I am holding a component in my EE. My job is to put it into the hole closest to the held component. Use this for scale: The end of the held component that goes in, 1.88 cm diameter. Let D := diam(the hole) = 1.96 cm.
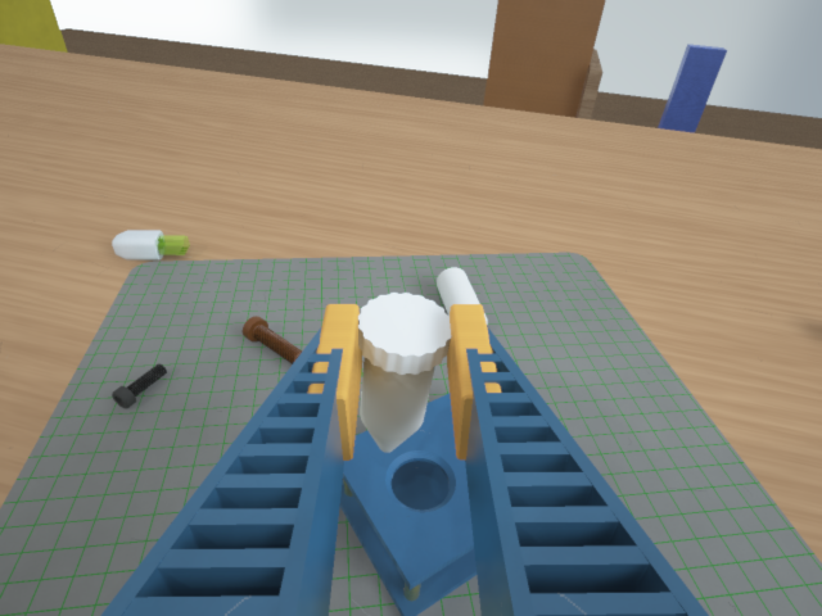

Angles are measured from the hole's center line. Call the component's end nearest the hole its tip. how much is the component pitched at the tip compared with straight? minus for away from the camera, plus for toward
-2°
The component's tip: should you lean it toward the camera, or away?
toward
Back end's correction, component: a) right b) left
b
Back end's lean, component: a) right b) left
a
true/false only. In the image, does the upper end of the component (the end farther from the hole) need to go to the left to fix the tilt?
true
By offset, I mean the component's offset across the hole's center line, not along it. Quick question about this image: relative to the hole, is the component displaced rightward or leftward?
It's displaced leftward.
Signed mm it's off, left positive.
12 mm
